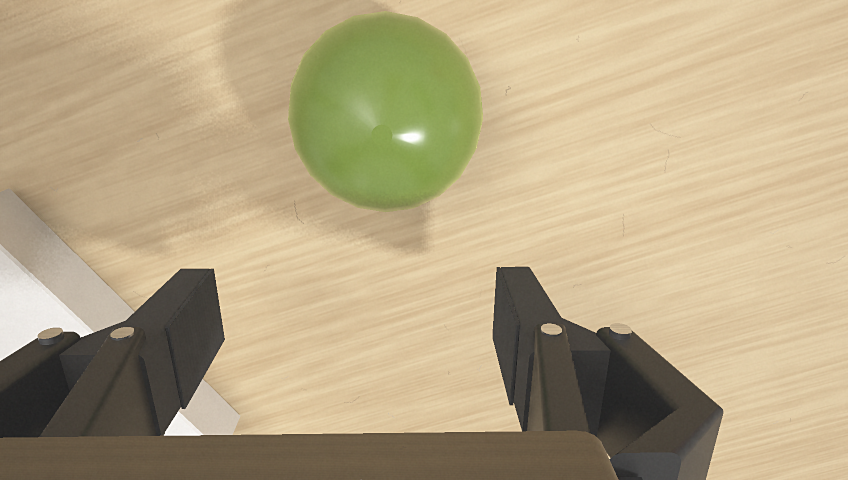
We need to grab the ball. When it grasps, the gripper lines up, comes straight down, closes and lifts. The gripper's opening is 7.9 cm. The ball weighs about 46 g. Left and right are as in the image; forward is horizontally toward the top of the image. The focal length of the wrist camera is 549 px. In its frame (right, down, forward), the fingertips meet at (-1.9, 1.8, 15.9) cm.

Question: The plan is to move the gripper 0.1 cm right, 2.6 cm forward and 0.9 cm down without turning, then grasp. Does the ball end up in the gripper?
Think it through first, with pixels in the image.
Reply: Open fingertips: (221, 206) and (498, 206)
Their height above the table: 3.0 cm
Way in: clear.
The fingers overlap it by 1.9 cm from their tips.
They meet a corner or a slope.
That's too steep for friction to hold.
Answer: No.

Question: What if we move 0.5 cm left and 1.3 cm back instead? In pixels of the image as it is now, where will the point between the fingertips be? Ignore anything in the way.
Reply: (343, 341)

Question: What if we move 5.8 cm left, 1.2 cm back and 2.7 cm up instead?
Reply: (117, 403)

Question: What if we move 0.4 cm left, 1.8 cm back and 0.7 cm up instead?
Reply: (345, 370)
